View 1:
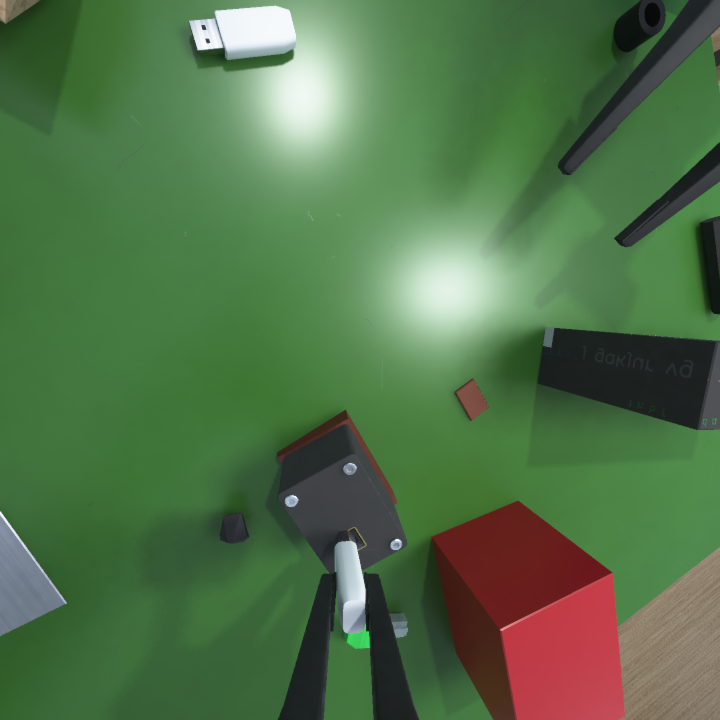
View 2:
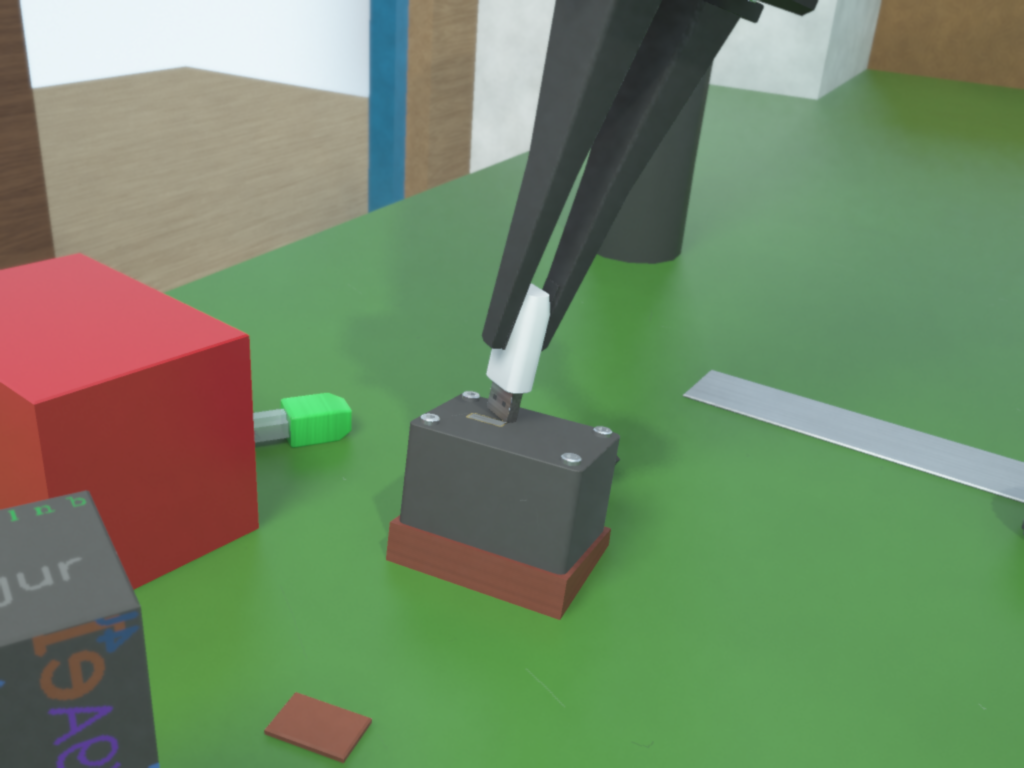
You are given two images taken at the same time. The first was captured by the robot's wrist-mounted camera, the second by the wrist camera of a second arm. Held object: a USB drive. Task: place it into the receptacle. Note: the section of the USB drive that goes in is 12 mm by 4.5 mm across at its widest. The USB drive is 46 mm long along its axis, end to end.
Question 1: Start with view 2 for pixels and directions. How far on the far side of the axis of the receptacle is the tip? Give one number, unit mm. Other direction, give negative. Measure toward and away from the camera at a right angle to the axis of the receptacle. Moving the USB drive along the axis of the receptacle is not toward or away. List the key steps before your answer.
View 2: tip at (501, 414), receptacle at (486, 419)
View 1: tip at (343, 541), receptacle at (355, 538)
Let g be the gap along the axis, d the offset away from view 2's camera, and s the offset to the right in view 2
s ≈ 4.6 mm
In view 2 it looks 2.4 mm out along the axis: 0.94 g + 0.34 d = 2.4
In view 1 it looks -6.4 mm across the axis (right is positive): -0.75 d - 0.66 s = -6.4
Solving: g = 0.9 mm, d = 4.5 mm
Final answer: 4.5

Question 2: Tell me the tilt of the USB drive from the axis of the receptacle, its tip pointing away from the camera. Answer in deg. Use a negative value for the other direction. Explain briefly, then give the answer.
If it were straight, the USB drive would be seen about 71° from end-on
It's seen about 65° from end-on
Its back end leans 71 - 65 = 6° closer to the camera, so its tip points farther from the camera
Final answer: 6

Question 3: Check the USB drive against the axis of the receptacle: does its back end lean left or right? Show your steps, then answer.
Tip at (501, 414)
30 mm back along its center line: (519, 334)
If it were straight, that would be at (512, 330)
The difference has a component of 7.3 px right
At about 3.02 px/mm, that's 7.3 / 3.02 = 2.4 mm
Its back end leans asin(2.4 / 30) = 5° that way, so its tip points left
Final answer: right

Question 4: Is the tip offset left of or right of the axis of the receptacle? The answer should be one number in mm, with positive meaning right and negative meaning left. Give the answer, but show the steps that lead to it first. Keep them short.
Tip at (501, 414), receptacle at (486, 419)
Gap along the axis ≈ 0.9 mm
Pushed straight in, it lands at (500, 417)
Its miss has a component of 13.7 px right
Scale that way ≈ 2.94 px/mm
Offset = 13.7 / 2.94 = 4.7 mm
Final answer: 4.7

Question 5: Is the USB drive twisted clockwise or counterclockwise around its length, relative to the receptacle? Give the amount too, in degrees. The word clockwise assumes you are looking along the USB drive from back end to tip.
clockwise, 29°

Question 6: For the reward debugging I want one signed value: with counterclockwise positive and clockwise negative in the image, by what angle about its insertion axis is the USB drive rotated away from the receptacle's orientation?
-29°

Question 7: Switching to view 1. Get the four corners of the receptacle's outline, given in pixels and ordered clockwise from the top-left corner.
(345, 532), (354, 527), (365, 545), (357, 549)

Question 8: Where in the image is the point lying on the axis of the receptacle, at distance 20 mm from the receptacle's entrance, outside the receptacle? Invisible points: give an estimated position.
(361, 570)

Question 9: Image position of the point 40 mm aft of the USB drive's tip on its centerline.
(352, 604)

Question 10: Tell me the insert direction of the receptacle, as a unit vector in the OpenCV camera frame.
[-0.13, -0.23, 0.96]

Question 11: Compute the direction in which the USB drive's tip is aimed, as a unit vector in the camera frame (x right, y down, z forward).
[-0.13, -0.10, 0.99]

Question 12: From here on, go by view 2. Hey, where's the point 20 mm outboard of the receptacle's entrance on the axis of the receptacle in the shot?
(494, 363)

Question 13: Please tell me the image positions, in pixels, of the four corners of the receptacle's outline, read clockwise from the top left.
(467, 417), (473, 413), (505, 422), (500, 426)

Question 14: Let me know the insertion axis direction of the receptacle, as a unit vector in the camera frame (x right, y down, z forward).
[-0.13, 0.95, 0.30]

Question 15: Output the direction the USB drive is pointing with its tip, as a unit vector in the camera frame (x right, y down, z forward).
[-0.21, 0.90, 0.39]

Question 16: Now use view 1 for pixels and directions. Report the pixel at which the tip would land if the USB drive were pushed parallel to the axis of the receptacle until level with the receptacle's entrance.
(342, 540)

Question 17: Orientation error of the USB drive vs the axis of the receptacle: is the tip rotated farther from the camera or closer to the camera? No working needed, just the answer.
farther

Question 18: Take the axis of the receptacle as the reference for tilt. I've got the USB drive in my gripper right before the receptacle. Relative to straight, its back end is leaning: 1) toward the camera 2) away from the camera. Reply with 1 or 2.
1

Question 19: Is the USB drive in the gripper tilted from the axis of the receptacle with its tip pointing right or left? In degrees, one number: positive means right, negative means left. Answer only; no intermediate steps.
-1
